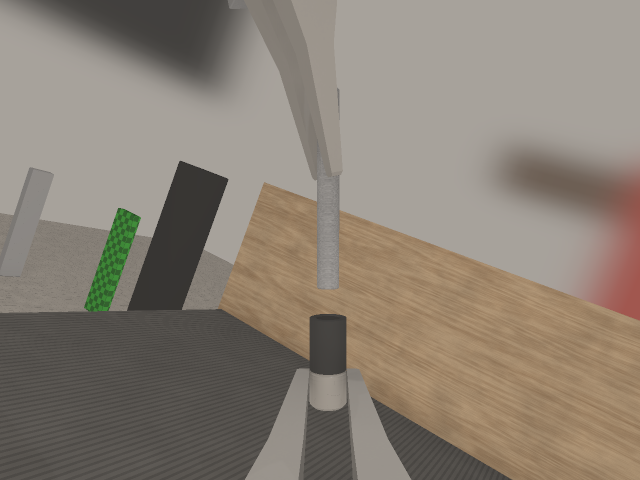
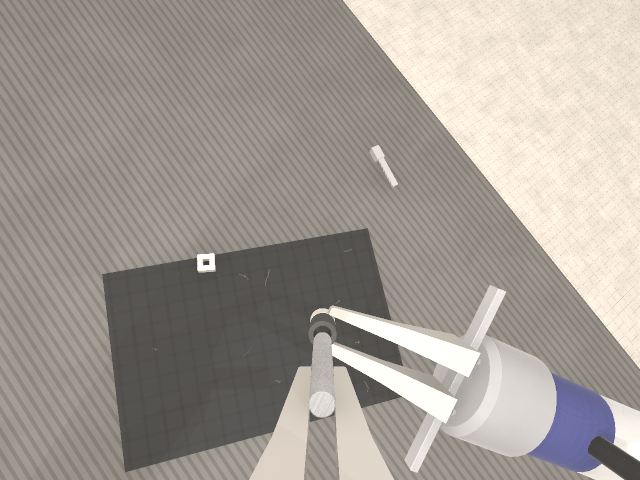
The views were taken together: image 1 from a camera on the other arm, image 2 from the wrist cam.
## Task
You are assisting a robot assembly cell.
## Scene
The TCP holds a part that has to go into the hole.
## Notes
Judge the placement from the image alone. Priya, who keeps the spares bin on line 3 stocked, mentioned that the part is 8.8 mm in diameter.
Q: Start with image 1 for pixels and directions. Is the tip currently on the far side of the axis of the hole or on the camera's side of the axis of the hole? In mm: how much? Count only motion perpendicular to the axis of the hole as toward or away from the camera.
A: 0.0 mm
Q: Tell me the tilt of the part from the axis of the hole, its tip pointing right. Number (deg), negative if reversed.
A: 0.0
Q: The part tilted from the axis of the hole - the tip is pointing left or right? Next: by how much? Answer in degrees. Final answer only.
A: 0.0°
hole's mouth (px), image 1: (328, 317)
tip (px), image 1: (328, 288)
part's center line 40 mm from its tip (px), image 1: (328, 187)
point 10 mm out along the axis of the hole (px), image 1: (328, 292)
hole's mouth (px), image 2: (322, 334)
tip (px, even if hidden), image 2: (322, 340)
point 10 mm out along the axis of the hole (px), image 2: (322, 339)
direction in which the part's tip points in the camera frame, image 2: [-0.01, -0.05, 1.00]
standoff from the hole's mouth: 11.7 mm
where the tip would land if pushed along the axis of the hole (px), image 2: (322, 334)
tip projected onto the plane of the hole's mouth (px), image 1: (328, 317)
